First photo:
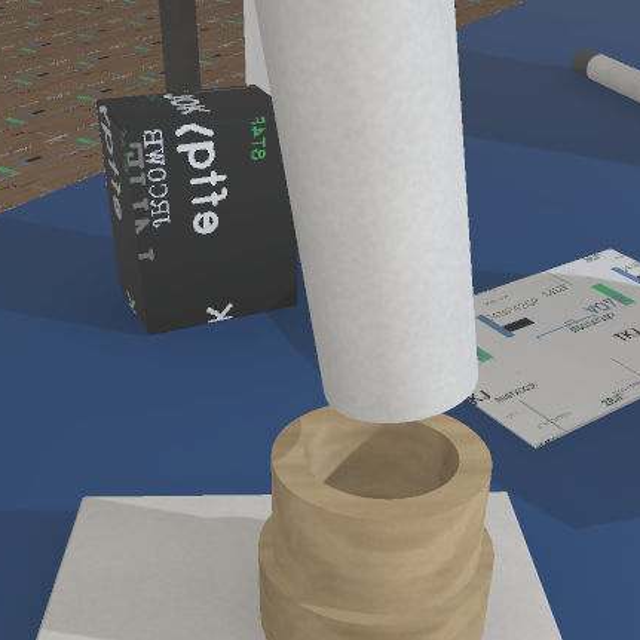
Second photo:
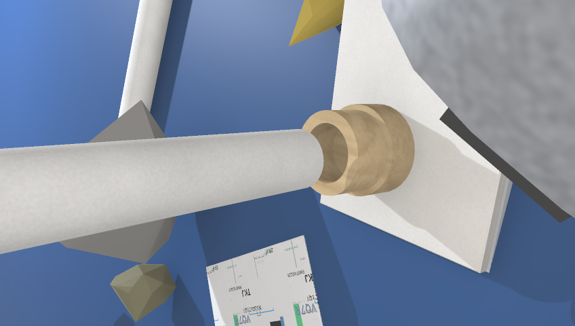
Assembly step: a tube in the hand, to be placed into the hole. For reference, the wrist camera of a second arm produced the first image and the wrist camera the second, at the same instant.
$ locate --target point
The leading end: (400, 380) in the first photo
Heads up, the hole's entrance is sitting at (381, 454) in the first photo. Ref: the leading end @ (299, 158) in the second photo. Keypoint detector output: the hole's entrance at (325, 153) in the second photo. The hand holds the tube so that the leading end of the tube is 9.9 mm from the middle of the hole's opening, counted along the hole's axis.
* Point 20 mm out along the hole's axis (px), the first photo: (390, 313)
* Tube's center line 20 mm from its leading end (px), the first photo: (382, 230)
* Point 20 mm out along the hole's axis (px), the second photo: (280, 157)
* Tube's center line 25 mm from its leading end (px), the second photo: (245, 166)
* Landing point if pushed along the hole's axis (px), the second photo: (321, 156)
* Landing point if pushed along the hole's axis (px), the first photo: (395, 446)
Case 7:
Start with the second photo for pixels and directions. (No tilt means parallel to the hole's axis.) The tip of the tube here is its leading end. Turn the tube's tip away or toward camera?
toward
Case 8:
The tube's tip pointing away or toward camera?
away
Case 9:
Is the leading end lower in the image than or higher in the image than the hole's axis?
Lower
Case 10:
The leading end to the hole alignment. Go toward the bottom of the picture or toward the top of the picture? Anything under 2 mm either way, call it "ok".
ok
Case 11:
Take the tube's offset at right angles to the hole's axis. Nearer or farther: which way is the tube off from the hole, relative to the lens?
Farther
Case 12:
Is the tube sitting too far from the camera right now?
Yes
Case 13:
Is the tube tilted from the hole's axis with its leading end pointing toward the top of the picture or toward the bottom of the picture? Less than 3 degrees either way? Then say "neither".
neither
